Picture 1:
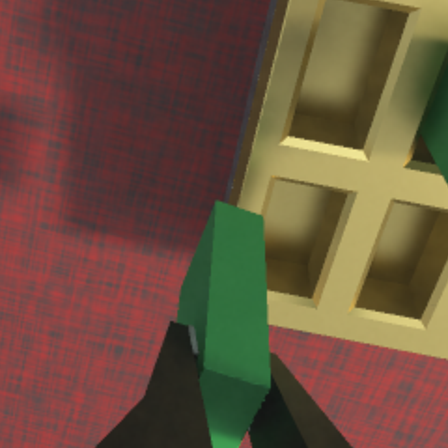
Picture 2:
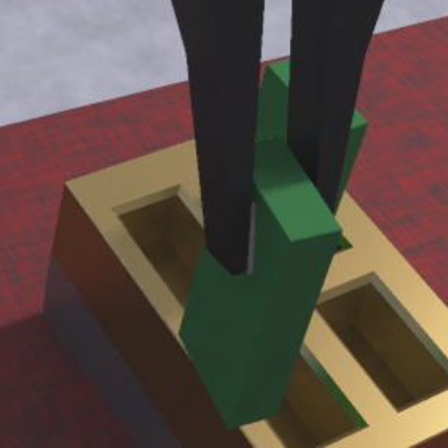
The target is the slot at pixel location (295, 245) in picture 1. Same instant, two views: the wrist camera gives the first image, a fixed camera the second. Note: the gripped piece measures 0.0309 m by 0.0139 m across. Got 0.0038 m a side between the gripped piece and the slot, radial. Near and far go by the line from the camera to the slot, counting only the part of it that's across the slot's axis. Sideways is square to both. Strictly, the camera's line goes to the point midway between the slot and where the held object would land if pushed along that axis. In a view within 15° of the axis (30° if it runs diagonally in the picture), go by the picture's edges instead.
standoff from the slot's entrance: 0.015 m
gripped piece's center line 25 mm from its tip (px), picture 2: [244, 314]
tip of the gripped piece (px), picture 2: [225, 375]
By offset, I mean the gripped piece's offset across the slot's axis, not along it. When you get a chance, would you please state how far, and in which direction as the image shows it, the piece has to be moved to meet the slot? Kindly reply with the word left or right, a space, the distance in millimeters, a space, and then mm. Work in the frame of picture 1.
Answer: right 22 mm
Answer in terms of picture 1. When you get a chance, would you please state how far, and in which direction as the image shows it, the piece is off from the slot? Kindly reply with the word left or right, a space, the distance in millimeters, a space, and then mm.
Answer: left 22 mm
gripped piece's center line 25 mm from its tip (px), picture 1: [217, 301]
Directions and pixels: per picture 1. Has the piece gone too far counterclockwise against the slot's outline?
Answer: No
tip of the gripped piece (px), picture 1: [220, 252]
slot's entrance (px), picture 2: [286, 382]
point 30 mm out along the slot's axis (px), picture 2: [311, 313]
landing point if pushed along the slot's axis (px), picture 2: [215, 408]
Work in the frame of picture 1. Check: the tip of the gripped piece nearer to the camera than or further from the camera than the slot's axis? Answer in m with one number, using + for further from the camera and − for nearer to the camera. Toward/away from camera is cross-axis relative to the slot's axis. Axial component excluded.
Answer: -0.007
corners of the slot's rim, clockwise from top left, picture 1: [276, 182], [348, 196], [312, 302], [246, 289]
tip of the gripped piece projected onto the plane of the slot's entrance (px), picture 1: [222, 227]
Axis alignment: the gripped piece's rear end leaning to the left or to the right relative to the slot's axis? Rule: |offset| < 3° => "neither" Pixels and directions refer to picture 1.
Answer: neither
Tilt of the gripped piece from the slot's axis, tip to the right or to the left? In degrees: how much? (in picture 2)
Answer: 0.3° right
